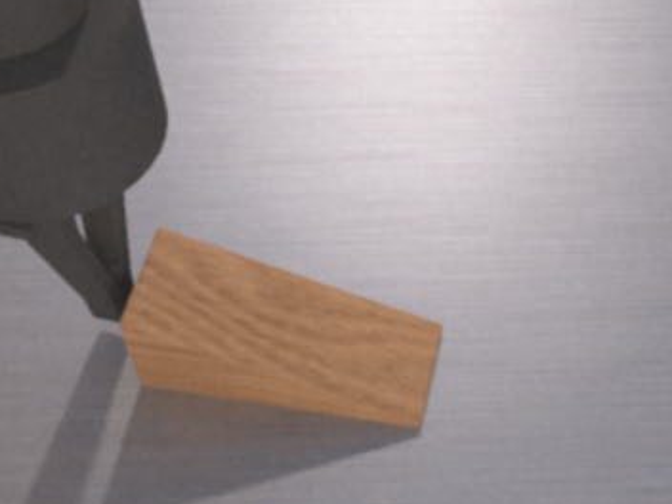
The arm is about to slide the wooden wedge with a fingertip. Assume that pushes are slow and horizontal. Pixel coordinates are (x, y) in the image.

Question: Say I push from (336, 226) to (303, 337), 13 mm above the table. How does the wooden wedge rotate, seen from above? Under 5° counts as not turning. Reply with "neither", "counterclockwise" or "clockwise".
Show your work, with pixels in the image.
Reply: In the image, it goes mostly down.
The center of mass is at (249, 330).
The push's line passes right of the center of mass.
Pushing down, right of the center of mass, turns it clockwise.
Answer: clockwise
